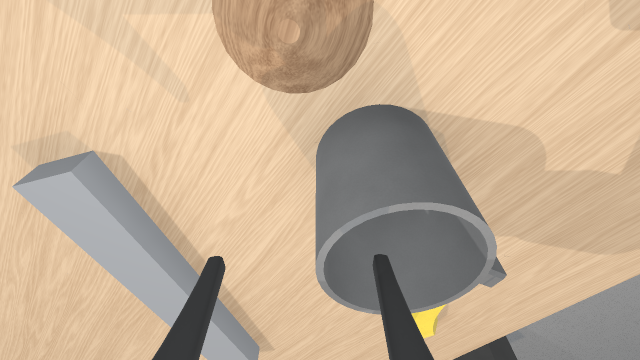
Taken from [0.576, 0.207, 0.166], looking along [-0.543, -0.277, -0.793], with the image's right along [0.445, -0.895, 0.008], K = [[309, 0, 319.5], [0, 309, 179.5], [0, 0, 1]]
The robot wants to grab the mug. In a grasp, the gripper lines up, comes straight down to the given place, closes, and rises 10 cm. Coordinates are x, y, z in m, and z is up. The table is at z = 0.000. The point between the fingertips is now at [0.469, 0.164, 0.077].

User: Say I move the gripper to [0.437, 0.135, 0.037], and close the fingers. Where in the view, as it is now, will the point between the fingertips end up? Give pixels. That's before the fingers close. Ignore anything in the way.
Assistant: [321, 251]

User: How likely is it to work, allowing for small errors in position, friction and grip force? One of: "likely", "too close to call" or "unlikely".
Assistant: unlikely
